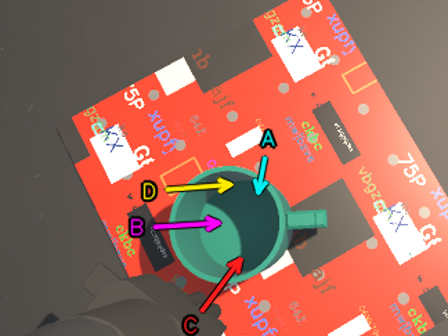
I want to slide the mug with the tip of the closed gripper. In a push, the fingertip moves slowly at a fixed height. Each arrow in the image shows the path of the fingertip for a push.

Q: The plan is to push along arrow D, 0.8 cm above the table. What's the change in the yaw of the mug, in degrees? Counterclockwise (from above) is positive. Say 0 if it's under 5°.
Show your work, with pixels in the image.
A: The push goes from (167, 189) to (230, 184).
In the image, it goes mostly right.
The center of mass is at (246, 224). Projected to the push's height, it's at (251, 224).
The push's line passes above the center of mass.
Pushing right, above the center of mass, turns it clockwise.
Answer: -31
